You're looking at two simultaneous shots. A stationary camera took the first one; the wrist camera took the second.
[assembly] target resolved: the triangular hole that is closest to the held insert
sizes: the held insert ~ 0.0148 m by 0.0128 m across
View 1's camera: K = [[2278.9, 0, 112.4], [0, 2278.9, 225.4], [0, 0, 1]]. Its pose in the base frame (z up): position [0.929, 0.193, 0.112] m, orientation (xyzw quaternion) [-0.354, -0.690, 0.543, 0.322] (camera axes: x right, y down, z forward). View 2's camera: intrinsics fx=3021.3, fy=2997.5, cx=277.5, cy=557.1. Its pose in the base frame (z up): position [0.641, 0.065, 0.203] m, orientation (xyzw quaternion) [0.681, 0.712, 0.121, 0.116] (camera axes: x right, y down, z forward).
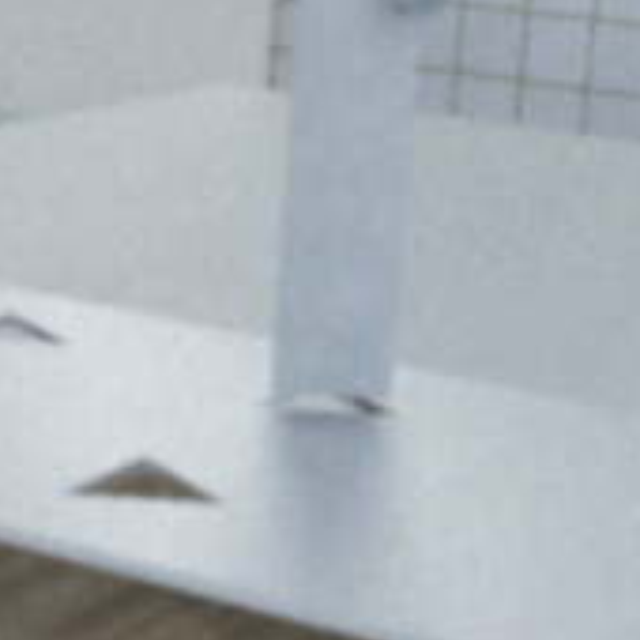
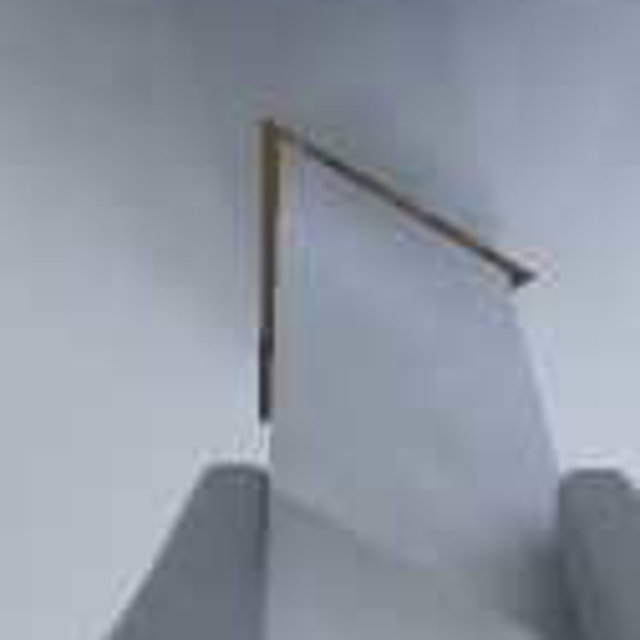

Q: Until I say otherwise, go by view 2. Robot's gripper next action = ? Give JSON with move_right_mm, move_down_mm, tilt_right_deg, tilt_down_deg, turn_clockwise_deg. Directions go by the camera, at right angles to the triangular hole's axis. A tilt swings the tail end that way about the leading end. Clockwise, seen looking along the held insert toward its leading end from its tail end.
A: {"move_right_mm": 0.0, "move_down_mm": 0.7, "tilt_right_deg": 0, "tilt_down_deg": 0, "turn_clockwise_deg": 0}
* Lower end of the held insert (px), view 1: (327, 386)
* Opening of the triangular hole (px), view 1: (323, 398)
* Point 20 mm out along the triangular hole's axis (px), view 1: (336, 241)
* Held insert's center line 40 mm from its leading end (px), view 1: (351, 67)
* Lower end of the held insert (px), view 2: (354, 269)
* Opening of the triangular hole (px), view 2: (353, 274)
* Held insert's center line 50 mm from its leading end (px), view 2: (374, 559)
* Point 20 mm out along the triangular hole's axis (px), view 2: (362, 369)
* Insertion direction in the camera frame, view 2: [0.00, -0.33, 0.94]
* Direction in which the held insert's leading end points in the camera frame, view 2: [0.01, -0.33, 0.94]
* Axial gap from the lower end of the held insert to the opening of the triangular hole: 1.5 mm
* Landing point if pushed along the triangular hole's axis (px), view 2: (354, 263)
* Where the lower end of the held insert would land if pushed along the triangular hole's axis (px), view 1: (326, 397)

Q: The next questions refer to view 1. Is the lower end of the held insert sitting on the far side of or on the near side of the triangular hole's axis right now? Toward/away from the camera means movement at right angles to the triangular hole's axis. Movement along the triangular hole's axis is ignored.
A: Far side
